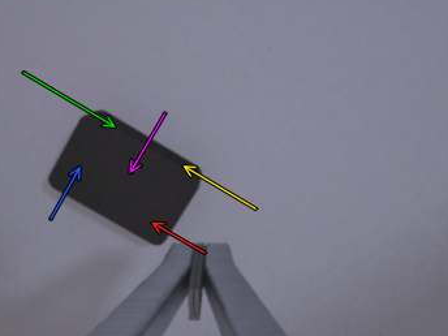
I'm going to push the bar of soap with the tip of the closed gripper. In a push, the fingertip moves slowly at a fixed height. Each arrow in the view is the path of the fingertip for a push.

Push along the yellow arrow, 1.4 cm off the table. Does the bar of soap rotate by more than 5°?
Yes
